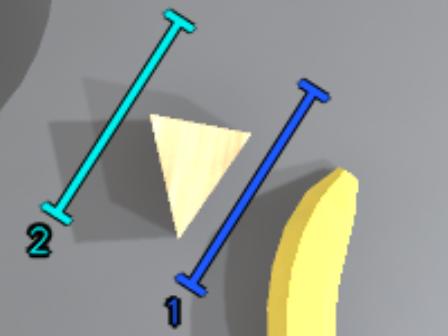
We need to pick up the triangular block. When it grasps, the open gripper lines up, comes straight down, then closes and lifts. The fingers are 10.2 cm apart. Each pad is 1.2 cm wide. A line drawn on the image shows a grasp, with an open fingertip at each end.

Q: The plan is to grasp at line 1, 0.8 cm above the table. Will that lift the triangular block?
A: No.
